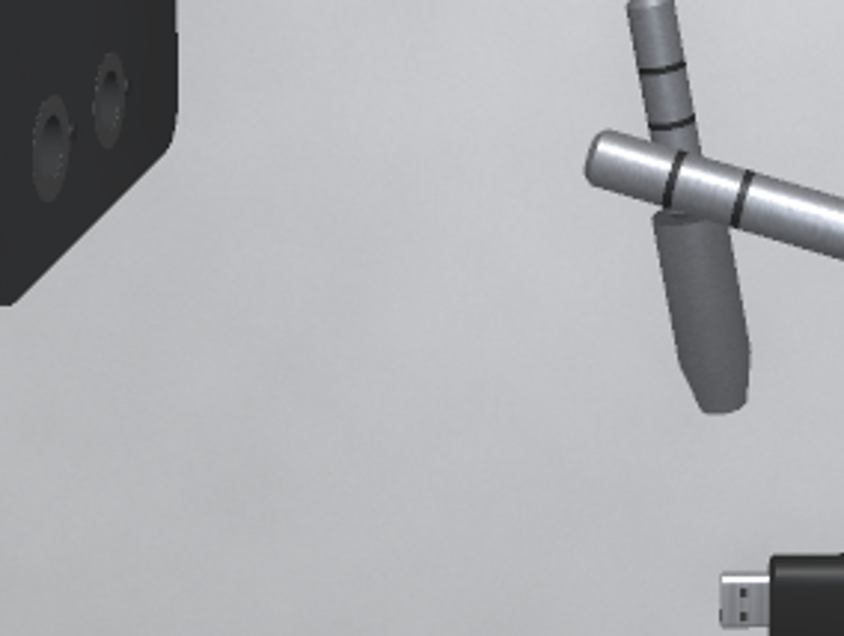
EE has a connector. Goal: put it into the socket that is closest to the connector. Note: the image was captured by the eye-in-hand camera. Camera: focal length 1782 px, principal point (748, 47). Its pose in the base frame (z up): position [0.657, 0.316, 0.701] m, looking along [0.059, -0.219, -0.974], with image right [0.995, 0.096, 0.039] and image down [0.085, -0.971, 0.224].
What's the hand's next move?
Swing the connector's rear end 14° up in the image and 7° away from the camera, pivoting on its tip. Shift the connector 1.7 mm down in the image. Then slide it straight in.
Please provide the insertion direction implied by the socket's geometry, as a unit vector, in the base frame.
[-1.00, -0.04, 0.00]
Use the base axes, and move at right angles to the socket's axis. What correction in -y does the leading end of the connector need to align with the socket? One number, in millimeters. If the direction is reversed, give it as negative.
+1.5
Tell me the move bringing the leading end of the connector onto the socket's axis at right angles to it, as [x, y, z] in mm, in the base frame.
[0.1, -1.5, 0.7]
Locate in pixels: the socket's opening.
(51, 148)
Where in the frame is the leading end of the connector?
(590, 154)
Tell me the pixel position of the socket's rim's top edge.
(53, 114)
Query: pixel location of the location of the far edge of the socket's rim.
(62, 148)
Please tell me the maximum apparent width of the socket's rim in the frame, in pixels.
67
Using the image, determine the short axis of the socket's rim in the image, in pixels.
22
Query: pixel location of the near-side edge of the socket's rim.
(39, 148)
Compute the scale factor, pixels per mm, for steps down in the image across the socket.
9.5
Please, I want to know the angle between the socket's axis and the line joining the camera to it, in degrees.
72
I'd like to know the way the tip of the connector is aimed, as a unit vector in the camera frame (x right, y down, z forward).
[-0.96, -0.28, 0.09]
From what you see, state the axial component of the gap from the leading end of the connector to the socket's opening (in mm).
56.5
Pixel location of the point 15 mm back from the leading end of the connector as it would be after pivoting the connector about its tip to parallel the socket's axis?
(730, 160)
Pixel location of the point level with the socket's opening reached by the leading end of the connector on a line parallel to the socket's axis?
(53, 132)
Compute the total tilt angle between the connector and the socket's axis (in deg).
16
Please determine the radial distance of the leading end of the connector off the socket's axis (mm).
1.7
